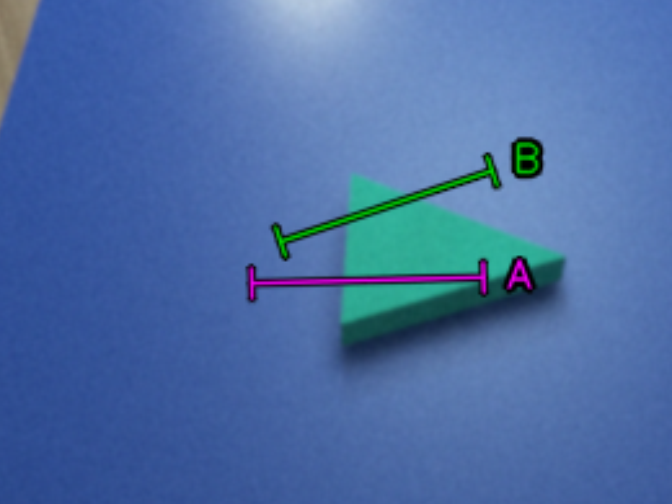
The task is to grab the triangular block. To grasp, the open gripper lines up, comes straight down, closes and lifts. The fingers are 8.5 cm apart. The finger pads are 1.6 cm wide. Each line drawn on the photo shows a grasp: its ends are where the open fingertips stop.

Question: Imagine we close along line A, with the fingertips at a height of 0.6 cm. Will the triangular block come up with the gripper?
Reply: No.
